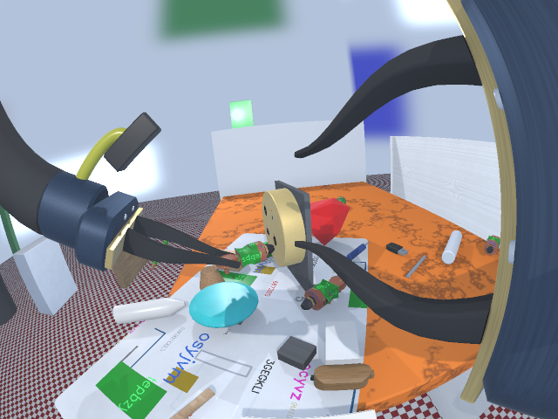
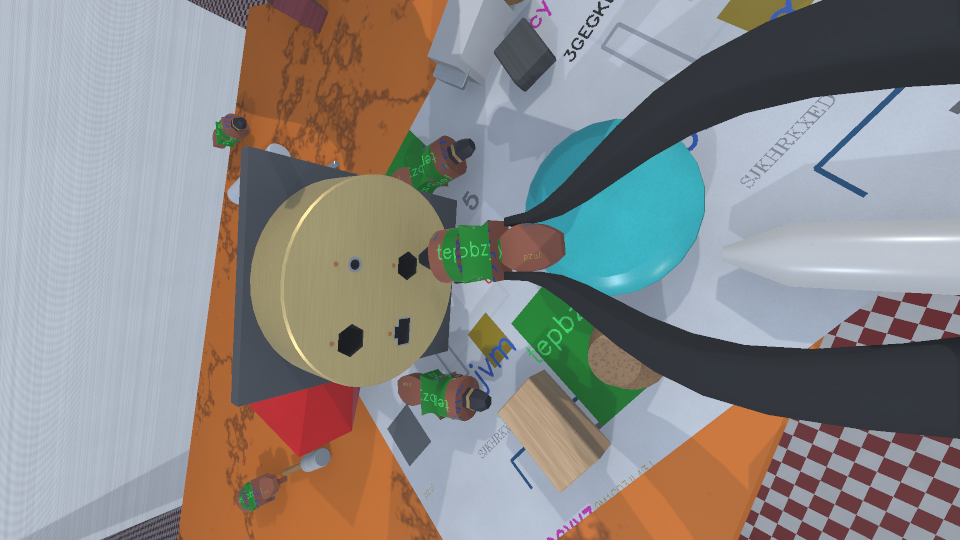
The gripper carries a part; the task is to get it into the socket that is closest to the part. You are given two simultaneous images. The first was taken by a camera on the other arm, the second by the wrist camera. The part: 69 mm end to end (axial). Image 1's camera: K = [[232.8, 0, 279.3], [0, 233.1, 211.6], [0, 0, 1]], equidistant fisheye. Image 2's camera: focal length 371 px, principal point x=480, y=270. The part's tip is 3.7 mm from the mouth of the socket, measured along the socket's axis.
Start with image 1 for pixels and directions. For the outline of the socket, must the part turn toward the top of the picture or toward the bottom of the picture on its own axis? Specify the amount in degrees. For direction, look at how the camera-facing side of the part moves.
5° down
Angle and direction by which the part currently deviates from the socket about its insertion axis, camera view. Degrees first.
5° counterclockwise
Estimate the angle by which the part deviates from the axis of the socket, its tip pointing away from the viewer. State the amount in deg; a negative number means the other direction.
7
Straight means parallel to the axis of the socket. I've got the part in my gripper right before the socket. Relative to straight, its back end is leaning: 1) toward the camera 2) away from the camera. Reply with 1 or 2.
1
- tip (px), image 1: x=273, y=247
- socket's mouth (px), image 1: x=275, y=240
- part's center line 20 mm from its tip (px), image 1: x=257, y=252
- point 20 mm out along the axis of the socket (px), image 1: x=258, y=244
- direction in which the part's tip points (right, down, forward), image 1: [0.89, -0.22, 0.39]
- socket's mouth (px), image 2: x=407, y=265
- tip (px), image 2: x=423, y=258
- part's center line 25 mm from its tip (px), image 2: x=466, y=254
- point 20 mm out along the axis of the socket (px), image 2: x=440, y=268
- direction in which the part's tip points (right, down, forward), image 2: [-0.83, 0.06, 0.56]
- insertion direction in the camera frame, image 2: [-0.82, -0.07, 0.57]
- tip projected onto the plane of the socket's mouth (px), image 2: x=417, y=258
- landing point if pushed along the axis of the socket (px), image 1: x=276, y=246
